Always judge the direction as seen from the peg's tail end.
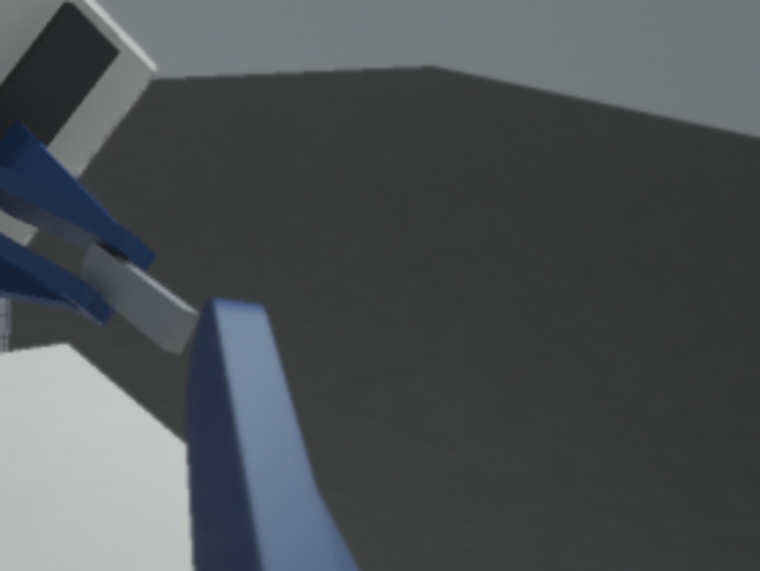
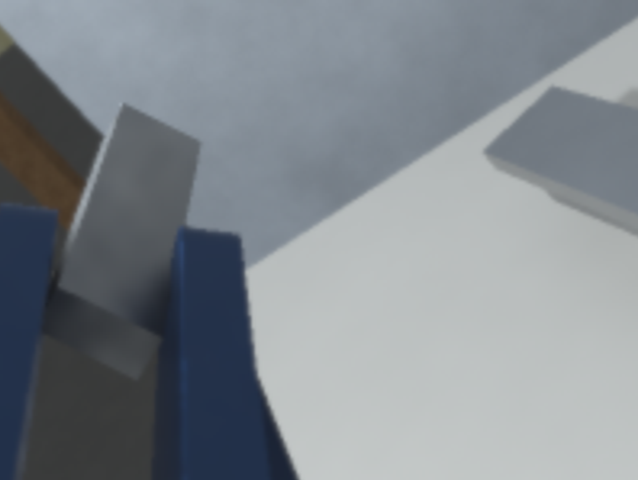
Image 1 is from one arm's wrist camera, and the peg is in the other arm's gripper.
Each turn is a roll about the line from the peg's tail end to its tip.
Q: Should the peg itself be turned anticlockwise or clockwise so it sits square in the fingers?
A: anticlockwise
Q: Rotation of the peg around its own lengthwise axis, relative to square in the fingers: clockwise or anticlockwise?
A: clockwise
